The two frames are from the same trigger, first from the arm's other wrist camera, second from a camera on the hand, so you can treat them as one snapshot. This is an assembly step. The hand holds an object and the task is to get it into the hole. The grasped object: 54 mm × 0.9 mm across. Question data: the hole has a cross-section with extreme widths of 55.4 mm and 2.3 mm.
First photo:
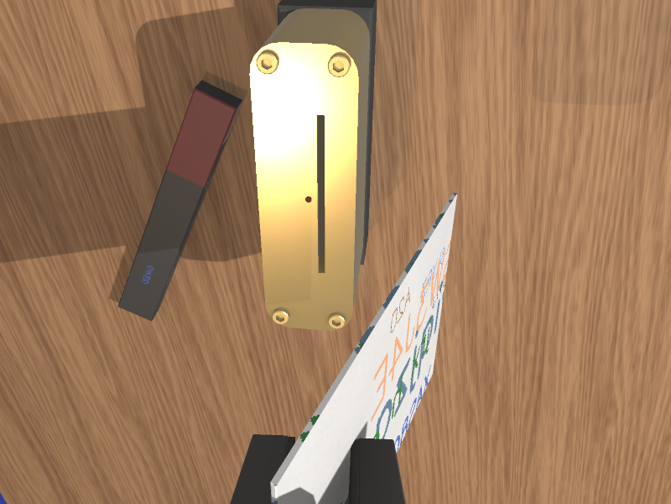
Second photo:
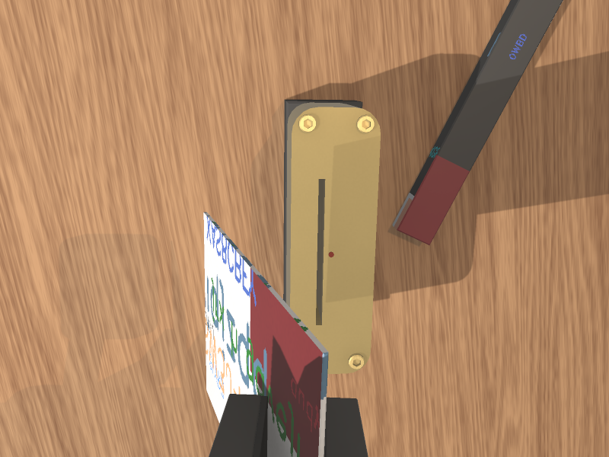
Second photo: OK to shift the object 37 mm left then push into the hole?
No. That move goes the wrong way. Tilt the object's rear end 17° left, pivoting on its leading end. Shift the object 37 mm right. Then push it straight in.
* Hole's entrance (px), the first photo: [321, 199]
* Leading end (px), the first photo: [442, 290]
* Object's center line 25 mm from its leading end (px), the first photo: [411, 351]
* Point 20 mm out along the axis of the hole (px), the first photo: [311, 232]
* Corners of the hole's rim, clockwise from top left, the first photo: [316, 115], [324, 115], [325, 273], [318, 272]
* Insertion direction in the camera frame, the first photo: [0.12, -0.53, 0.84]
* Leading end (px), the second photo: [206, 304]
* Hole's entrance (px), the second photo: [320, 254]
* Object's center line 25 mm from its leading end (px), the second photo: [226, 342]
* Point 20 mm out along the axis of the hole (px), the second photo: [325, 272]
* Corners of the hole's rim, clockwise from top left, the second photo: [318, 179], [325, 179], [321, 324], [315, 325]
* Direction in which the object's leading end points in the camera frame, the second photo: [-0.35, -0.25, 0.90]
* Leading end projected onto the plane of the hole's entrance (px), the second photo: [219, 257]
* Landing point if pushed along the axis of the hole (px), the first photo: [439, 204]
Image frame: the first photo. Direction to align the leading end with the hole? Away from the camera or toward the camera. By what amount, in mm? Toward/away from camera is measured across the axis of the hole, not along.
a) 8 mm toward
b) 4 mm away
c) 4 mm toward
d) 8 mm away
b
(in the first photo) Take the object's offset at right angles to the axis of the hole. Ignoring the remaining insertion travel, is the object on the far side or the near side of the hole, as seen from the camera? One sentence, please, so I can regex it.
It is on the near side.
